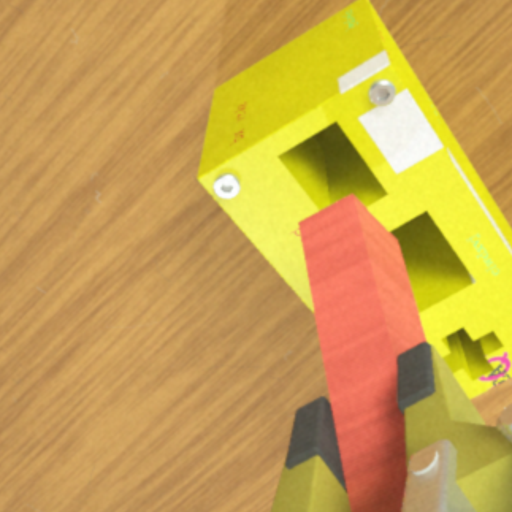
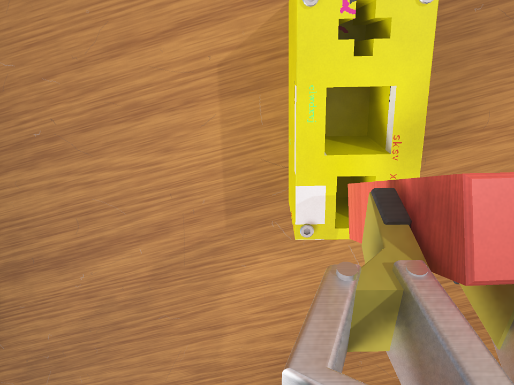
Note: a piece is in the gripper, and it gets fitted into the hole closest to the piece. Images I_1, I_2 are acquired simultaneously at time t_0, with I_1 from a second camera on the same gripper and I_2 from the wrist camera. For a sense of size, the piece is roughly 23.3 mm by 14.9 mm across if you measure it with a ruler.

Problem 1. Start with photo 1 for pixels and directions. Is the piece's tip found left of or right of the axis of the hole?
right
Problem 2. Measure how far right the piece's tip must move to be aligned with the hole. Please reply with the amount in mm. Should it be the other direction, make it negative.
-1.8
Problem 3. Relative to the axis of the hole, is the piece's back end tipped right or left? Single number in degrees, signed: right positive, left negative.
+4.4
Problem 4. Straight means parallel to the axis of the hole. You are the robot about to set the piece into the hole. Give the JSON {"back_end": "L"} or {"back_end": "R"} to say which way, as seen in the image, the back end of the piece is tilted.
{"back_end": "R"}
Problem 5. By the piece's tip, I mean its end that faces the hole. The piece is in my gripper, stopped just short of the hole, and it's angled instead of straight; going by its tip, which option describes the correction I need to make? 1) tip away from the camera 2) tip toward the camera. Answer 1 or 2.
1
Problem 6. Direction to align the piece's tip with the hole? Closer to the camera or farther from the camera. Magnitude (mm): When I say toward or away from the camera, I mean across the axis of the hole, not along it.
3.4 mm closer
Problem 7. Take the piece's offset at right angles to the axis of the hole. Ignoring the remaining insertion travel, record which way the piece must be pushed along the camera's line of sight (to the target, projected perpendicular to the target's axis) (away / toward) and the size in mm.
Toward, 3.4 mm
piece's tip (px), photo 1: [348, 227]
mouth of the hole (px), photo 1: [334, 175]
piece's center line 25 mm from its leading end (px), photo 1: [369, 315]
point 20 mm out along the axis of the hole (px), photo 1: [339, 216]
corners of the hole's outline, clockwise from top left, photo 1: [276, 156], [336, 120], [389, 194], [332, 227]
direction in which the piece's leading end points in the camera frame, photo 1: [-0.22, -0.71, 0.67]
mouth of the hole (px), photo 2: [354, 202]
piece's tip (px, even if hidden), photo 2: [364, 210]
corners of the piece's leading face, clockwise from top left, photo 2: [349, 186], [378, 185], [379, 234], [351, 235]
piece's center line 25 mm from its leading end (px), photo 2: [385, 213]
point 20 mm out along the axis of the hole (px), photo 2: [364, 218]
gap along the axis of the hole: 20.2 mm
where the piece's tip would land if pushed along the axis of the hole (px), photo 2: [355, 195]
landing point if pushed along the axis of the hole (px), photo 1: [342, 185]
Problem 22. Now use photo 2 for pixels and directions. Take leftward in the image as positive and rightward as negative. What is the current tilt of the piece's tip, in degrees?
3.5°
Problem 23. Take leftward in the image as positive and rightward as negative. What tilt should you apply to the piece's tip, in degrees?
-3.5°
